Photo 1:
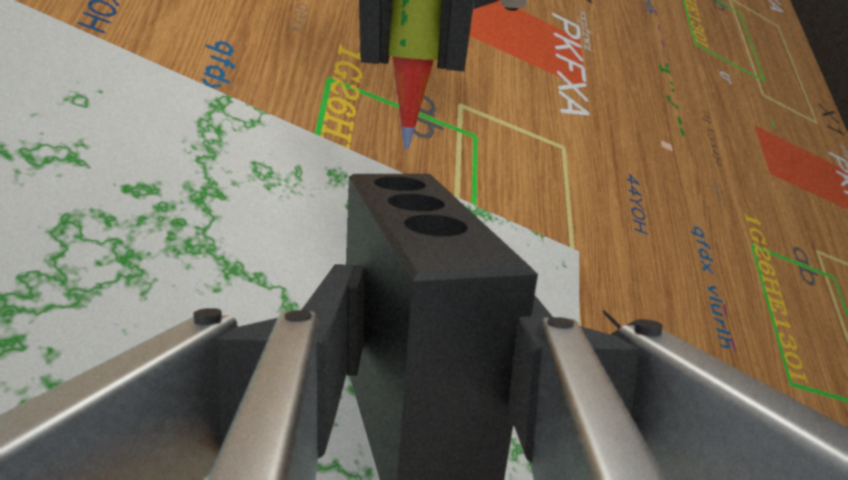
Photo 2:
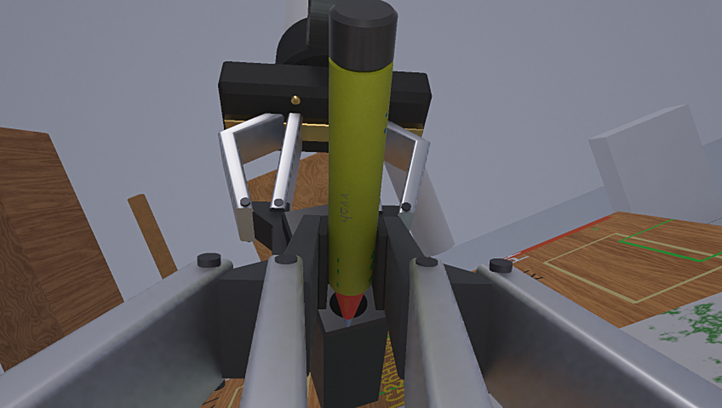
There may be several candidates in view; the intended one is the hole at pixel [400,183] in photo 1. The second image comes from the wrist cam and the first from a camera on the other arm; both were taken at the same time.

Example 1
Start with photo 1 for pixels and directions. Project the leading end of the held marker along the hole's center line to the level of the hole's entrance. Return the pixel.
(405, 170)

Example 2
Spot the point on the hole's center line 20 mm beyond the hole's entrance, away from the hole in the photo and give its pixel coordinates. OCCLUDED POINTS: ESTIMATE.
(405, 106)

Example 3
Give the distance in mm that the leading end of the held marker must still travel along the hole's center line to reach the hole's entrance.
6 mm

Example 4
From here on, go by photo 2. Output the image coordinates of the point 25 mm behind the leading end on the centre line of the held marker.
(350, 277)

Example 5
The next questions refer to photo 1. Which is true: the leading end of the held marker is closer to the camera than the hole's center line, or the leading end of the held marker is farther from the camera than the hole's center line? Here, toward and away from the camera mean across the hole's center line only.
Farther

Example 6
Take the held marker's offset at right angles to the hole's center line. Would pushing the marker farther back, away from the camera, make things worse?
Yes

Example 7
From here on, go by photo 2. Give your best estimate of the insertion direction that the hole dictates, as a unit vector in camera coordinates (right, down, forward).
[-0.05, 0.76, 0.65]

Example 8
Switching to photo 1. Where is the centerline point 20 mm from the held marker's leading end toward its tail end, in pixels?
(411, 75)

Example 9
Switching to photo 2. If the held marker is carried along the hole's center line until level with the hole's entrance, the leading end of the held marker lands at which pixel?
(347, 336)

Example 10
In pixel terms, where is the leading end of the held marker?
(347, 325)

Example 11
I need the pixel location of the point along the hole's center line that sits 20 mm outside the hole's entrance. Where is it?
(350, 265)

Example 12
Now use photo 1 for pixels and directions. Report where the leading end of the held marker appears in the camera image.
(406, 148)

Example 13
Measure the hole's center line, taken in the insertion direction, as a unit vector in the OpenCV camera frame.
[-0.08, 0.93, 0.36]

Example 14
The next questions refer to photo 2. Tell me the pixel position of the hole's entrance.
(348, 302)

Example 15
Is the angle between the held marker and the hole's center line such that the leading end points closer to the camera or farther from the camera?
Farther
